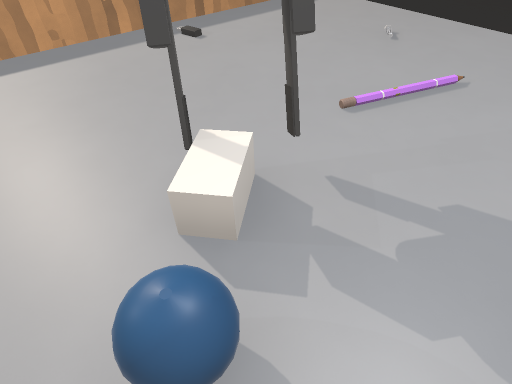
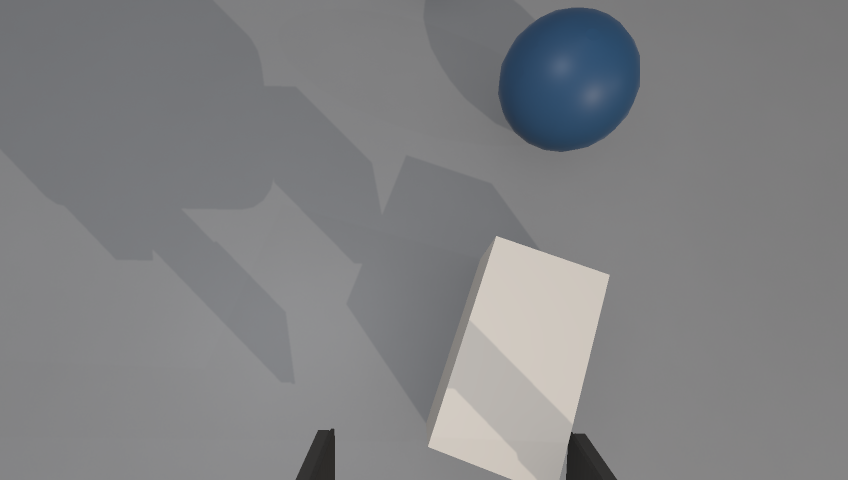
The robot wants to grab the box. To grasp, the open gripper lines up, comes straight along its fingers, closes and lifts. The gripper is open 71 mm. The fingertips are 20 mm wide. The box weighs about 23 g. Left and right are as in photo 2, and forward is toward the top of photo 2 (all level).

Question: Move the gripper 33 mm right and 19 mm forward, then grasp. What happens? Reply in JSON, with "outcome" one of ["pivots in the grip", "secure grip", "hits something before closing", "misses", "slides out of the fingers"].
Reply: {"outcome": "hits something before closing"}
